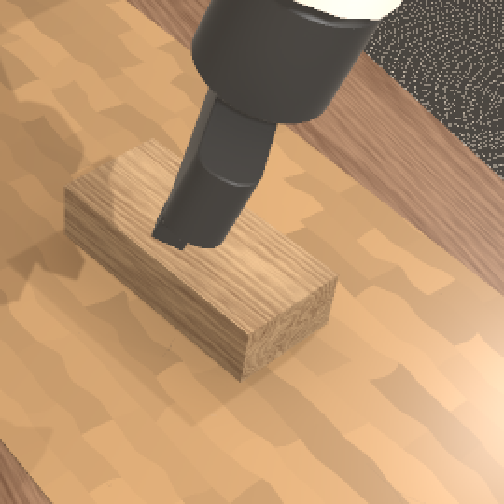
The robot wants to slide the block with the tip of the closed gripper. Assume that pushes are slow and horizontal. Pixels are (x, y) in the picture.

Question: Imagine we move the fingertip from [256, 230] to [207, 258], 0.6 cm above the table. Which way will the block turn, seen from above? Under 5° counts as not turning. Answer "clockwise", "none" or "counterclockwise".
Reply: none
